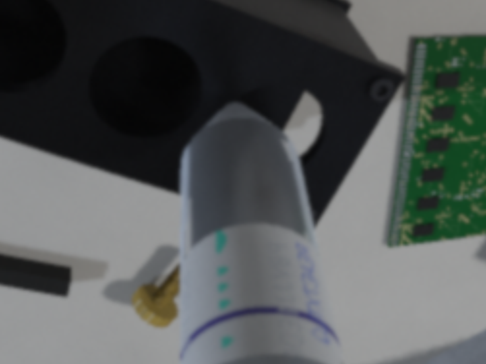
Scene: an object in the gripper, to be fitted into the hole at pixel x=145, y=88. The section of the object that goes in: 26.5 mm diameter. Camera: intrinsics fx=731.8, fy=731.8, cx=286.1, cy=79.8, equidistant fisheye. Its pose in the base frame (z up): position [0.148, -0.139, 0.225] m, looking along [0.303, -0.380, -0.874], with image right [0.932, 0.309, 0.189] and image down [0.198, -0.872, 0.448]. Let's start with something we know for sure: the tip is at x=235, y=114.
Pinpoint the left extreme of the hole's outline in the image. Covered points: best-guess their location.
x=89, y=97

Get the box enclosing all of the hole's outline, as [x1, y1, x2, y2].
[88, 36, 202, 137]

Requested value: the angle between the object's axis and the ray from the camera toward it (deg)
31°

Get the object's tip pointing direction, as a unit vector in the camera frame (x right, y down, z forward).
[-0.11, -0.47, 0.88]

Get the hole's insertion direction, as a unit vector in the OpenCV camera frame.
[-0.19, -0.45, 0.87]

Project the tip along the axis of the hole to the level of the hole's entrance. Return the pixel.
x=232, y=104

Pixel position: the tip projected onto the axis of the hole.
x=145, y=98

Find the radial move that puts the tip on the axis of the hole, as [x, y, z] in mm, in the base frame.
[-23.0, -0.5, 0.0]

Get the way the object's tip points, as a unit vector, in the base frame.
[0.07, 0.04, -1.00]

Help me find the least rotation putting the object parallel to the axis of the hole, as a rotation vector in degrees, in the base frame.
[-2, 4, 0]

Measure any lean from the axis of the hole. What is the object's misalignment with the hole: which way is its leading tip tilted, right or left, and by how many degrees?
Right, 5 degrees

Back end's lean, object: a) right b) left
b

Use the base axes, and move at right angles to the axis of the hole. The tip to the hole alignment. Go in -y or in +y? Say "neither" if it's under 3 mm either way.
neither

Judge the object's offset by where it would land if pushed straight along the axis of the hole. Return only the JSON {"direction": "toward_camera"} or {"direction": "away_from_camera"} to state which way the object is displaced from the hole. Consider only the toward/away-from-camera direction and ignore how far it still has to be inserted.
{"direction": "away_from_camera"}
